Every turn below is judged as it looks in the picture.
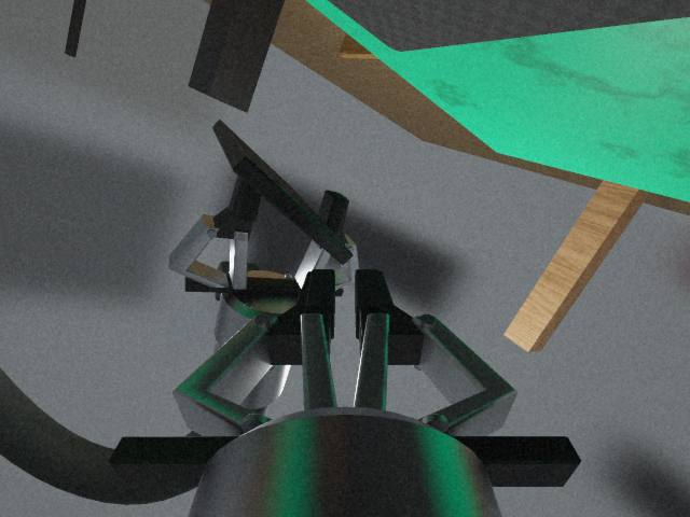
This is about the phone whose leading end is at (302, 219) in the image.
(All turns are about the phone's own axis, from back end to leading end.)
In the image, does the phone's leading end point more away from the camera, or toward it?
Toward
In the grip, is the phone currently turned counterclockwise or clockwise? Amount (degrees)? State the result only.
31° clockwise
